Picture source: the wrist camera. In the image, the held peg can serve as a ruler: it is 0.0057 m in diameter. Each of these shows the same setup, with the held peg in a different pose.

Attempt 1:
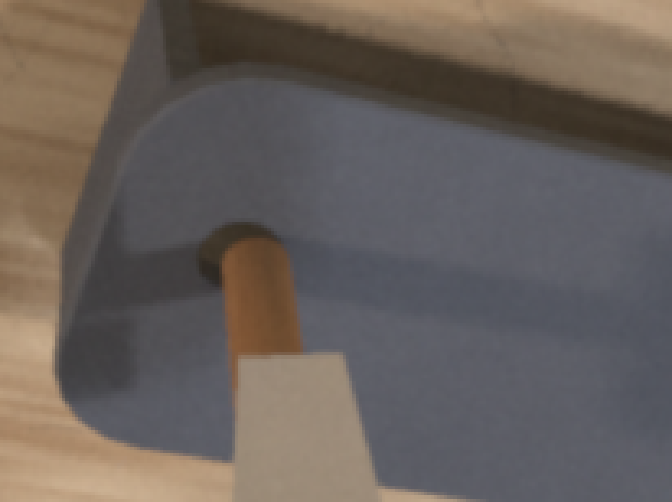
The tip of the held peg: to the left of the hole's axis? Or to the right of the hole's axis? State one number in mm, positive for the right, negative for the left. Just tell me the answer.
1.2

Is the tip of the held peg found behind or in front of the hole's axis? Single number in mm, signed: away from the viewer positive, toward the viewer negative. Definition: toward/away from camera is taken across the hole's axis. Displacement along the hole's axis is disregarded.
0.6

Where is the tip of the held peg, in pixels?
[255, 261]

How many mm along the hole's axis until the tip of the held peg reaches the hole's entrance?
0.3 mm

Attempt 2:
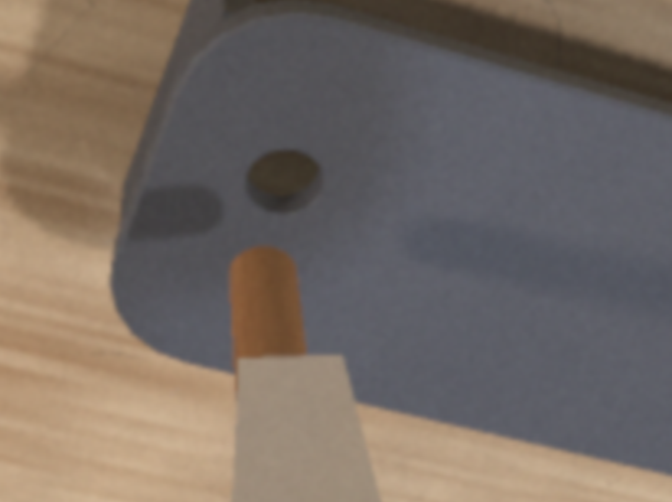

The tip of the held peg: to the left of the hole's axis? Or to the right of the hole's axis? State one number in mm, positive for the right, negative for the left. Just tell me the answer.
-2.6

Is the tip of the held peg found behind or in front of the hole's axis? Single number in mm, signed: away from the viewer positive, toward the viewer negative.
2.0

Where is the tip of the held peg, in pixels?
[262, 270]

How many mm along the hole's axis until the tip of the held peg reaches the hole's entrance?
9.5 mm

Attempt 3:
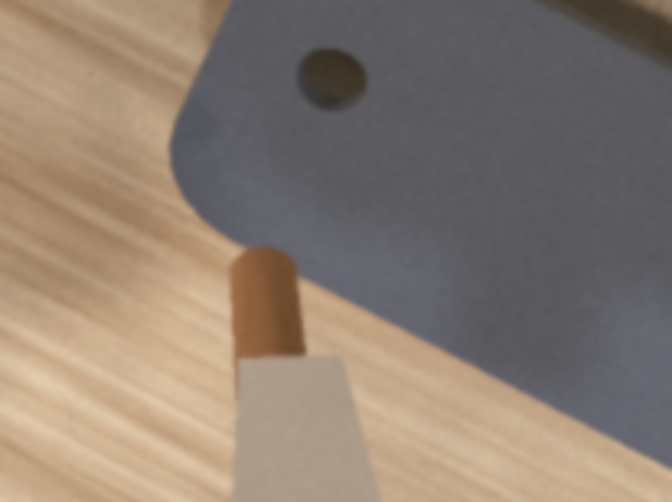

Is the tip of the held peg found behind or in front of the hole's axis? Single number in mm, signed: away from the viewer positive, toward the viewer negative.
6.3

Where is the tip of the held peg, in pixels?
[262, 270]

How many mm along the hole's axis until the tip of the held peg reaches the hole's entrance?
22.4 mm
